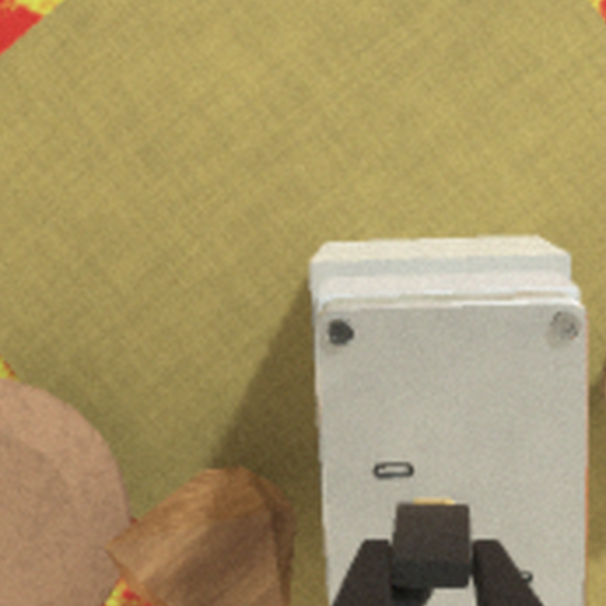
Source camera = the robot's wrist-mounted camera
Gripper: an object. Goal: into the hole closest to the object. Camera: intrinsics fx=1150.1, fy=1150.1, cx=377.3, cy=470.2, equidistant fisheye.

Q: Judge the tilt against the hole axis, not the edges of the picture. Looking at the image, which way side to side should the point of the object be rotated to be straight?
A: Left
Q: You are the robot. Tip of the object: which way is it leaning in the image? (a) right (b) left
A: a
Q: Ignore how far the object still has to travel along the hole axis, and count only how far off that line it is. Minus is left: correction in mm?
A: -8 mm
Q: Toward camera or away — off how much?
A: 3 mm toward the camera.
